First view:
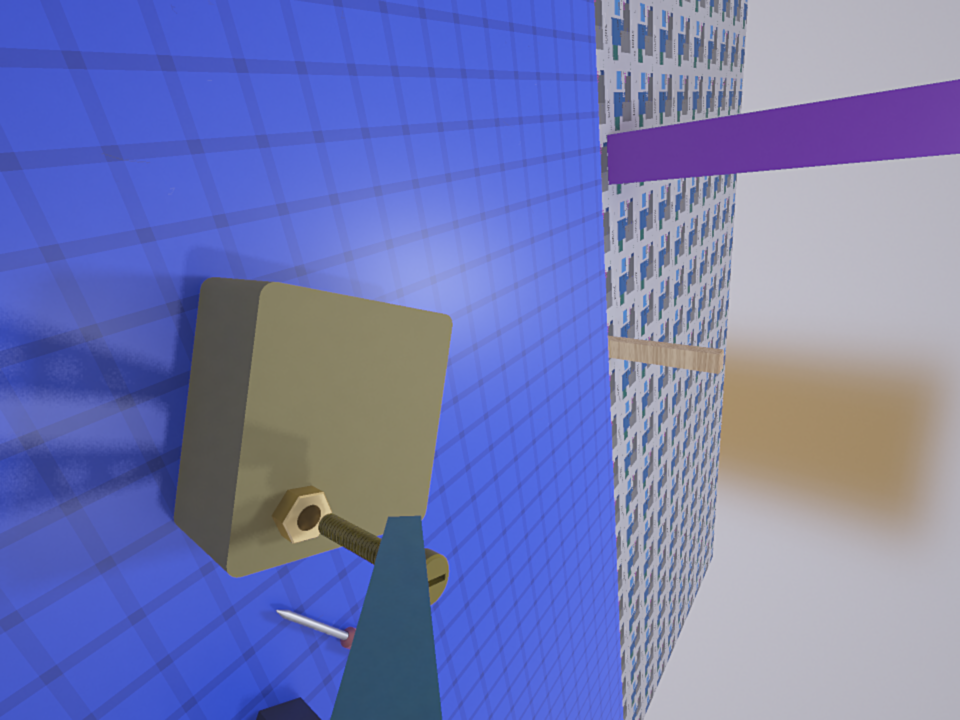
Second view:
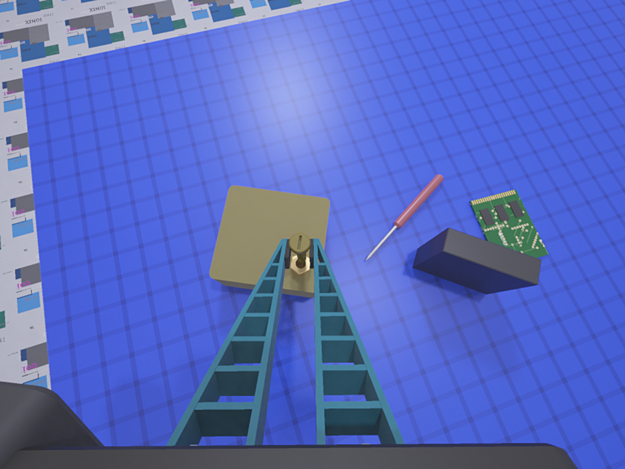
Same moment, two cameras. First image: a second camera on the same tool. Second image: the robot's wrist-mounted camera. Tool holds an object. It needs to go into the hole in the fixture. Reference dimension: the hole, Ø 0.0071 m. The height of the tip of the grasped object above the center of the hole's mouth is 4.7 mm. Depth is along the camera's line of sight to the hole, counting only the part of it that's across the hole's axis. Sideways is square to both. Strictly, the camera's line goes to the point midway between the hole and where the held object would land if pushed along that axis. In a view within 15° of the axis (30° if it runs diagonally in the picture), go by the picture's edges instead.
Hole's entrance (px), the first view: (309, 517)
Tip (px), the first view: (327, 523)
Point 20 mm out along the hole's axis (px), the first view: (355, 546)
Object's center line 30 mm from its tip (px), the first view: (404, 566)
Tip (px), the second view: (302, 258)
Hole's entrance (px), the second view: (300, 263)
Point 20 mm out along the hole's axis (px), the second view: (300, 256)
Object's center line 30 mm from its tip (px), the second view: (300, 246)
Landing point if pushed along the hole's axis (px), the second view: (302, 259)
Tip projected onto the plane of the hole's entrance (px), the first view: (317, 517)
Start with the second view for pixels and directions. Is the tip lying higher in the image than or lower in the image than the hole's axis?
Higher
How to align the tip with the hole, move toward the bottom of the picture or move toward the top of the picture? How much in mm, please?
Down, 2.4 mm
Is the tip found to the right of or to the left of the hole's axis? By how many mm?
Right, 0.8 mm
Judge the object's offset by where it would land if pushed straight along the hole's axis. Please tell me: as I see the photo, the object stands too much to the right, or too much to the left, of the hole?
Too much to the right
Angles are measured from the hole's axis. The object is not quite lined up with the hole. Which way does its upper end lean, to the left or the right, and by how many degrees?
To the left, 2°
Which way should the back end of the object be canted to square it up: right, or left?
It should be canted right.
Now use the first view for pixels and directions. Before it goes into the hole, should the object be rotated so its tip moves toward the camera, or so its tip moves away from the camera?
It should be rotated so its tip moves toward the camera.
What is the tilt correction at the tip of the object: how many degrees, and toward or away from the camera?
2° toward the camera
